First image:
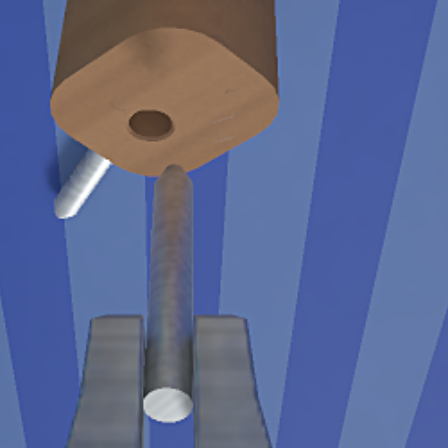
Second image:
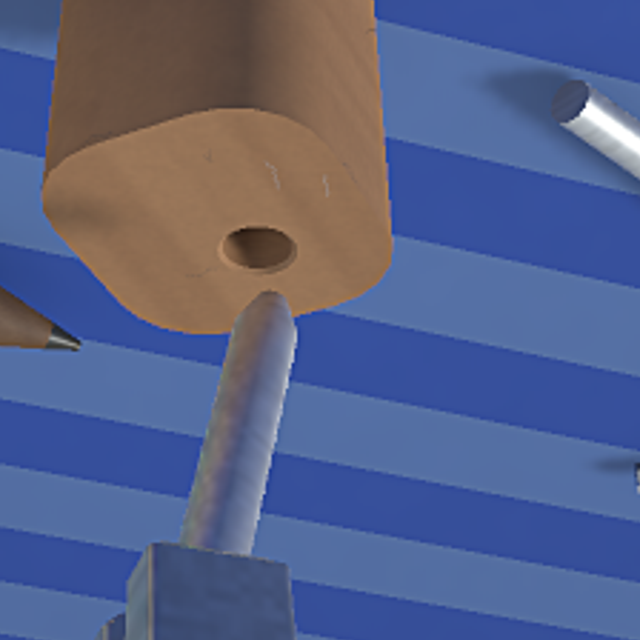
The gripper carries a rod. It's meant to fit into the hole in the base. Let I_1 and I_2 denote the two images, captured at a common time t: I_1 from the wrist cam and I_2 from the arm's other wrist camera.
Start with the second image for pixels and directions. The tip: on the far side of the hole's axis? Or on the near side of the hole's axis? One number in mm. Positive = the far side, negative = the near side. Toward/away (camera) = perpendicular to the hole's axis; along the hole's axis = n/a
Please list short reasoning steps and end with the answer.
The second image: tip at (272, 301), hole at (257, 251)
The first image: tip at (174, 171), hole at (150, 125)
Let g be the gap along the axis, d the offset away from the second image's camera, and s the offset to the right in the second image
s ≈ 1.1 mm
In the second image it looks 3.5 mm out along the axis: 0.81 g + 0.59 d = 3.5
In the first image it looks 3.2 mm across the axis (right is positive): -0.92 d + 0.39 s = 3.2
Solving: g = 6.5 mm, d = -3.0 mm
Answer: -3.0
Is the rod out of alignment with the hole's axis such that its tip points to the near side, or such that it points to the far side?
far side
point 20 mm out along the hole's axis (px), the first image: (139, 273)
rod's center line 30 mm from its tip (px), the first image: (168, 391)
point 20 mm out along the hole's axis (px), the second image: (259, 495)
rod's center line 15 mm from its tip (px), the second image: (230, 478)
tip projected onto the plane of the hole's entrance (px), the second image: (271, 226)
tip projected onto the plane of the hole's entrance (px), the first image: (176, 126)
